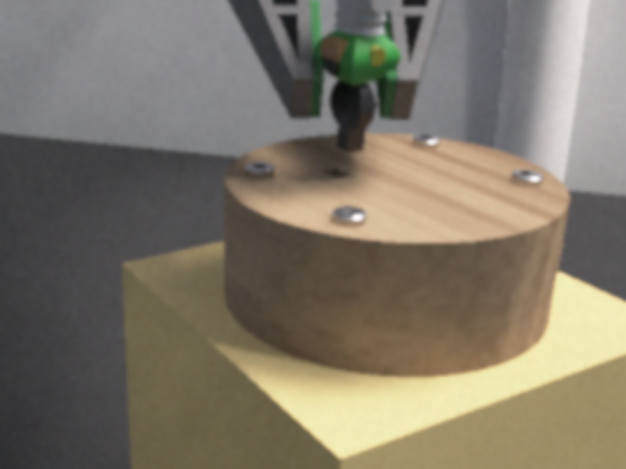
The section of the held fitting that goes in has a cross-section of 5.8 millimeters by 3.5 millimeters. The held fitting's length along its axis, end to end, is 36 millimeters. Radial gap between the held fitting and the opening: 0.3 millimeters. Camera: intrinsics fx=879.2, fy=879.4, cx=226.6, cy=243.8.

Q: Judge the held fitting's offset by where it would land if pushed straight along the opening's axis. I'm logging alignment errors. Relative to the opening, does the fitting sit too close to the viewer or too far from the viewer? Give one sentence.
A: It sits too close to the viewer.
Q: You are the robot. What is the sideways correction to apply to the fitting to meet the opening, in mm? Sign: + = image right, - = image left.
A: -2 mm
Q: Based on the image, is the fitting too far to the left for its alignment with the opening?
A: No
